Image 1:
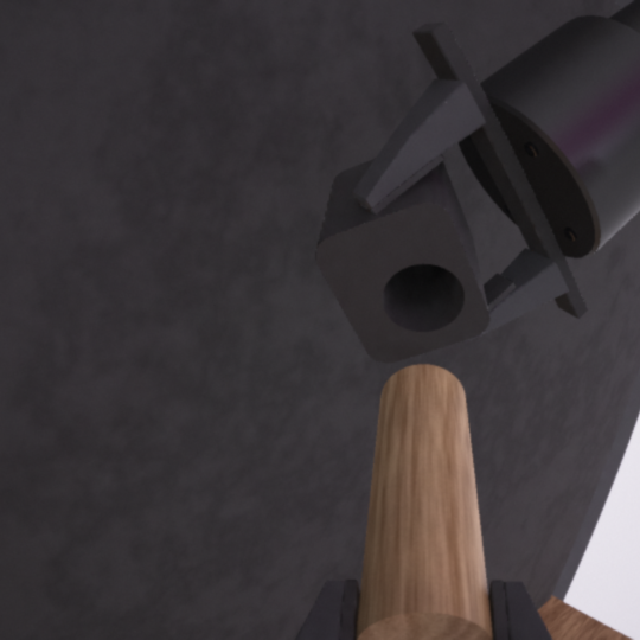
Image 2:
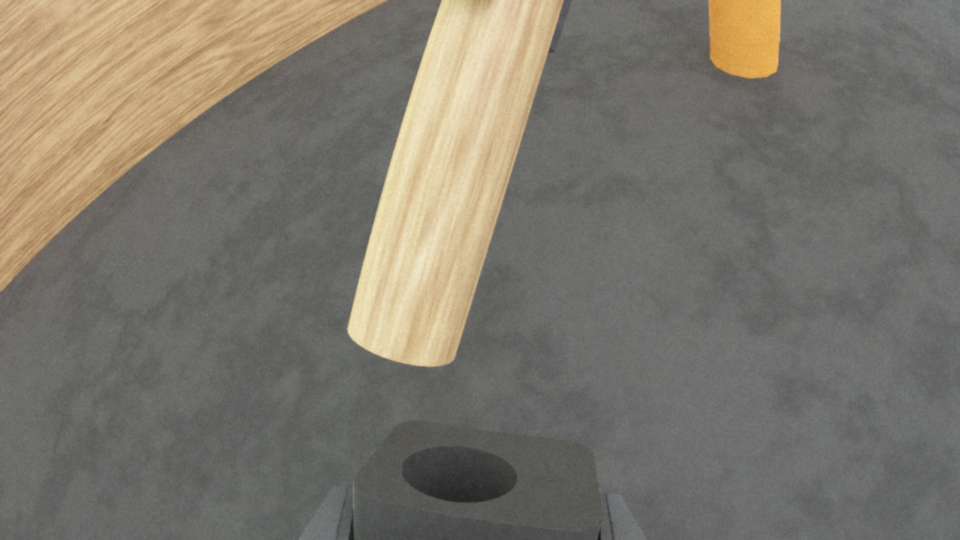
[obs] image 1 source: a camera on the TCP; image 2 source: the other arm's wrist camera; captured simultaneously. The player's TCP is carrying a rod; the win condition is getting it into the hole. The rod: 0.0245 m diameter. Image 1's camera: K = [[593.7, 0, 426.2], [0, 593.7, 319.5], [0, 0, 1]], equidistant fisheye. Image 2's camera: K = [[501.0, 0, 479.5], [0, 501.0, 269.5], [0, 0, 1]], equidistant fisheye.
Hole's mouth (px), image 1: [423, 299]
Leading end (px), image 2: [401, 340]
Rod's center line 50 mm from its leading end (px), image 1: [423, 522]
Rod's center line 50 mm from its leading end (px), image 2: [466, 117]

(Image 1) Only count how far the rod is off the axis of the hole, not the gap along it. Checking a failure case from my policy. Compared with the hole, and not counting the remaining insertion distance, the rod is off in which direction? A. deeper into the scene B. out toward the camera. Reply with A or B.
A

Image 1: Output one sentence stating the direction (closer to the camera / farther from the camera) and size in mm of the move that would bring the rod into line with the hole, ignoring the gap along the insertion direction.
Move it 18.0 mm closer to the camera.
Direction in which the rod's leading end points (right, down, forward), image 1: [-0.01, -0.42, 0.91]
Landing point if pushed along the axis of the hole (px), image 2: [395, 445]
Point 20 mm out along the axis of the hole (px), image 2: [467, 386]

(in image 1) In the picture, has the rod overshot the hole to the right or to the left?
It has overshot to the left.

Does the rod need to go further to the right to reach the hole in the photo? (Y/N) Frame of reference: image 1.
Y

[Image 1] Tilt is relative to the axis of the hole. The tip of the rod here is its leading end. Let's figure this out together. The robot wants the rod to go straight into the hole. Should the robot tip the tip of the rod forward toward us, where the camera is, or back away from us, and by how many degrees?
Forward toward us, 11.8 degrees.

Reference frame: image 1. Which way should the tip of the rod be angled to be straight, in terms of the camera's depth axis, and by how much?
Toward the camera, 11.8°

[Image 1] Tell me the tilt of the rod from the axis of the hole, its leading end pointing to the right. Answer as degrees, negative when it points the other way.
+1.3
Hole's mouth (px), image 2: [459, 471]
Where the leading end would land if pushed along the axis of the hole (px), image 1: [420, 345]
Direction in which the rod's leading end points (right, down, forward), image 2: [-0.29, 0.94, 0.17]
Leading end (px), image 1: [423, 401]
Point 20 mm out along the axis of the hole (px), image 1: [426, 340]
